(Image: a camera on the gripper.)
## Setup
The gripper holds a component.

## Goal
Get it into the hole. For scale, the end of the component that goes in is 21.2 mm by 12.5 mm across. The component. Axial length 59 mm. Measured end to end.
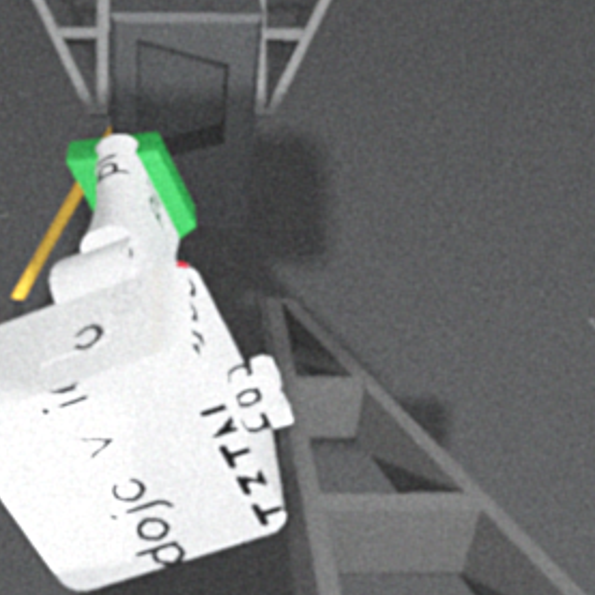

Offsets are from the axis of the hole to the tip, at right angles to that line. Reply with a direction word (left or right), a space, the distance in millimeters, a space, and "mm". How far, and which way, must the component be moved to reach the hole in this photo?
right 7 mm
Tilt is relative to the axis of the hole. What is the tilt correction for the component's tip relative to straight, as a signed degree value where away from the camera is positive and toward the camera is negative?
-7°
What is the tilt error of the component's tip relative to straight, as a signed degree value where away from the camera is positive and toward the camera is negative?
+7°
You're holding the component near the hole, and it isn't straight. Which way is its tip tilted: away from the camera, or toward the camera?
away
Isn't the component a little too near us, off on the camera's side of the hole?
No
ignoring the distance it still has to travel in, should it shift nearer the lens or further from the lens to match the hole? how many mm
nearer the lens, 3 mm
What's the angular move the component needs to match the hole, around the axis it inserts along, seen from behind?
25 degrees clockwise
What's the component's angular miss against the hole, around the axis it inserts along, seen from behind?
25 degrees counterclockwise
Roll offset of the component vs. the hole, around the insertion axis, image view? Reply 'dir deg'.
ccw 25
